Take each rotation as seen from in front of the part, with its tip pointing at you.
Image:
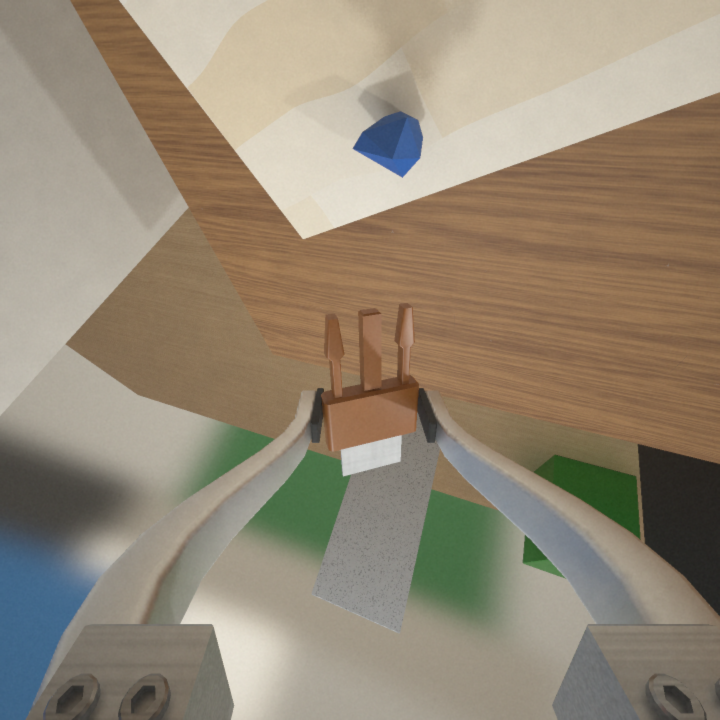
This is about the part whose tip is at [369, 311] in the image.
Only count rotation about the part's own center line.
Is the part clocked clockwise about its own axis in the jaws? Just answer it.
no
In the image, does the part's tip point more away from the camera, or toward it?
toward
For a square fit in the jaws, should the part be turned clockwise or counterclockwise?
clockwise
